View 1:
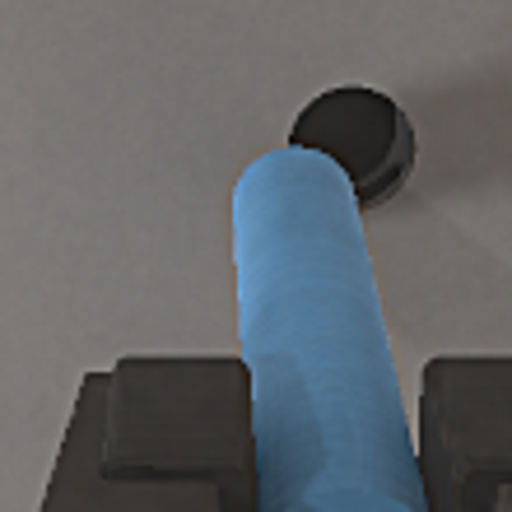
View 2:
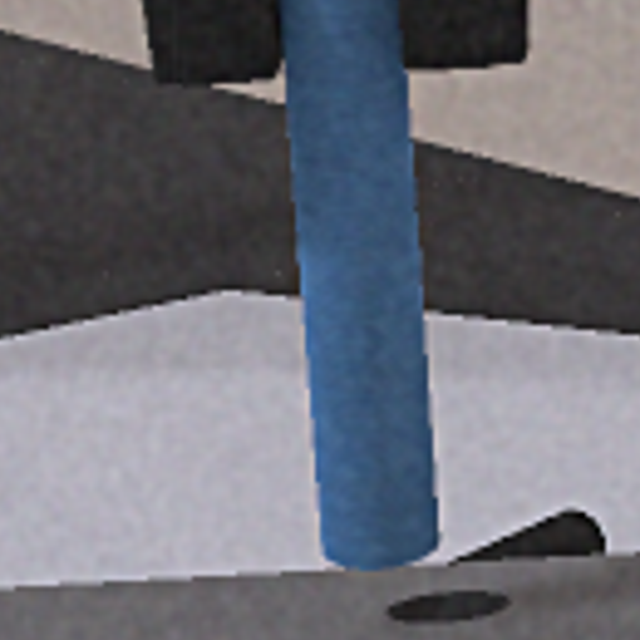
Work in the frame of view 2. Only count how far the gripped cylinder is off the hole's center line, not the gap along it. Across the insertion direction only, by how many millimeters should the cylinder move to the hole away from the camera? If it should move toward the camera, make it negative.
+4.1 mm
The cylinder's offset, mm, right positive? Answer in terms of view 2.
-6.6 mm
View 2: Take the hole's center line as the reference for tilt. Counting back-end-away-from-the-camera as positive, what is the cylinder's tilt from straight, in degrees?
-12 degrees
